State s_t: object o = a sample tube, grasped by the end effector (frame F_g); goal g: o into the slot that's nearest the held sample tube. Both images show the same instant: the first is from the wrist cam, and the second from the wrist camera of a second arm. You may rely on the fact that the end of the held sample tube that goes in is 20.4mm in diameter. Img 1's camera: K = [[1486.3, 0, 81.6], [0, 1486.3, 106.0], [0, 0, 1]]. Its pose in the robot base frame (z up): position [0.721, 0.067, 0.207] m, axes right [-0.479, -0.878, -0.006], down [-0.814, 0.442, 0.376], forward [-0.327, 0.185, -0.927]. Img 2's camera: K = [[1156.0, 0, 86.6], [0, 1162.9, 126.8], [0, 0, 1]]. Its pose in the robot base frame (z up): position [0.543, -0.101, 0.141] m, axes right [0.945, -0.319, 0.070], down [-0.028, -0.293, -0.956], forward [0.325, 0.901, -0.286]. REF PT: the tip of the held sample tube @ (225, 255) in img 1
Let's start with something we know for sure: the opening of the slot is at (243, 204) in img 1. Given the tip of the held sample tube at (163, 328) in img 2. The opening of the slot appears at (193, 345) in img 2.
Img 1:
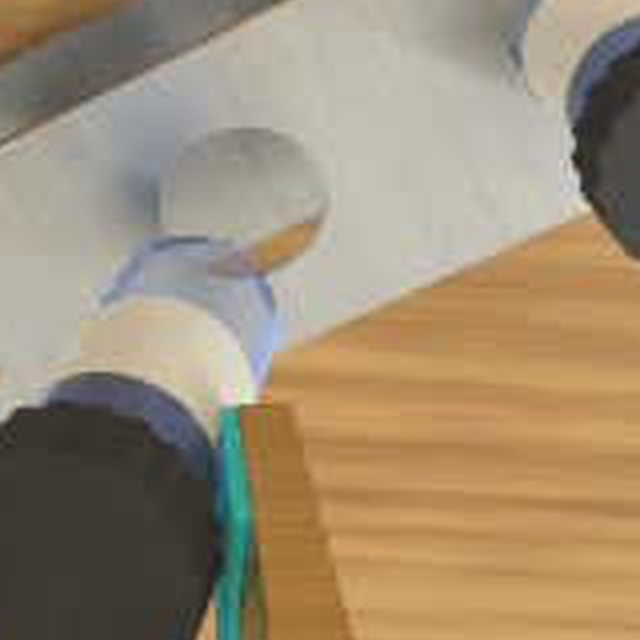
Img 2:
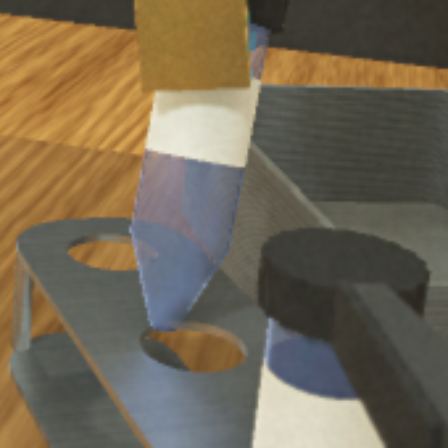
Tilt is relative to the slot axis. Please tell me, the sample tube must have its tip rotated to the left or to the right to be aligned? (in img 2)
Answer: To the right.

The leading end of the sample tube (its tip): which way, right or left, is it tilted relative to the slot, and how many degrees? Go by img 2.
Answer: Left, 5°

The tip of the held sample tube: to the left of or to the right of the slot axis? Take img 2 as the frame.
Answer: Left

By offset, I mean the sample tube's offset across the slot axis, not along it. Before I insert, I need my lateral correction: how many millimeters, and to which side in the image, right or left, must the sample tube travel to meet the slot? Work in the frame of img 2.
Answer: 6 mm, right

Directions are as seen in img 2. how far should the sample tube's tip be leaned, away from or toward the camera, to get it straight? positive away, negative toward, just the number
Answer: +16°

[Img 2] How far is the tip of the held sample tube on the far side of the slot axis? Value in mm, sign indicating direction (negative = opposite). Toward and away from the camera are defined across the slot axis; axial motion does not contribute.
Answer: 3
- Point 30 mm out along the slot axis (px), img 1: (269, 323)
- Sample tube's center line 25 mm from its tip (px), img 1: (181, 340)
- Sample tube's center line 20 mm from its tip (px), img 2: (181, 231)
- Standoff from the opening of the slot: 2 mm
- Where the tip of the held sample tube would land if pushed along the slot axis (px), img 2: (162, 336)
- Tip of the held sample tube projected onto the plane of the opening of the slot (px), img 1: (223, 249)
